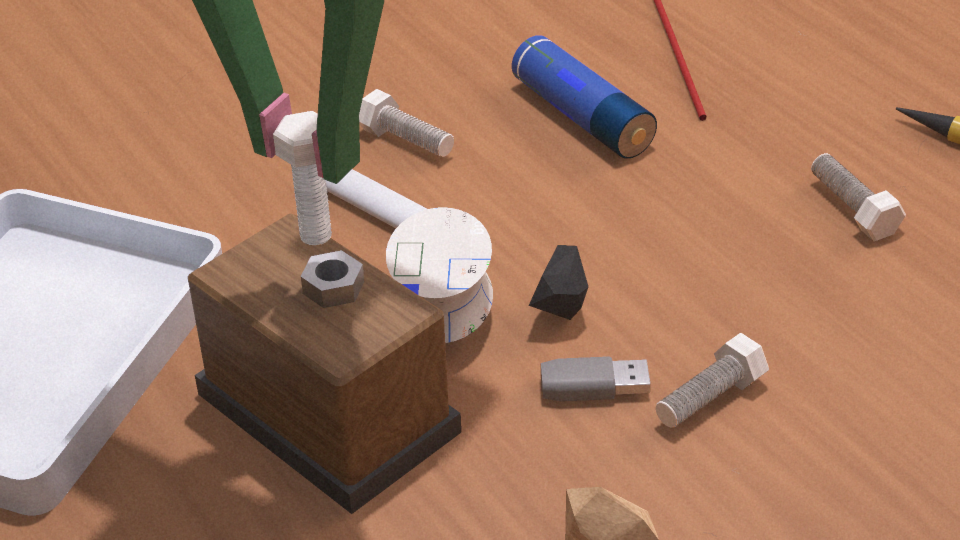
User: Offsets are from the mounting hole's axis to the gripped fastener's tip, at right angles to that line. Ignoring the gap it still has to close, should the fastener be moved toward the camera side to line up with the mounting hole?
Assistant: Yes
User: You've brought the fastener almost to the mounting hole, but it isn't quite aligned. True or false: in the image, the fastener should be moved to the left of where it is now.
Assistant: False
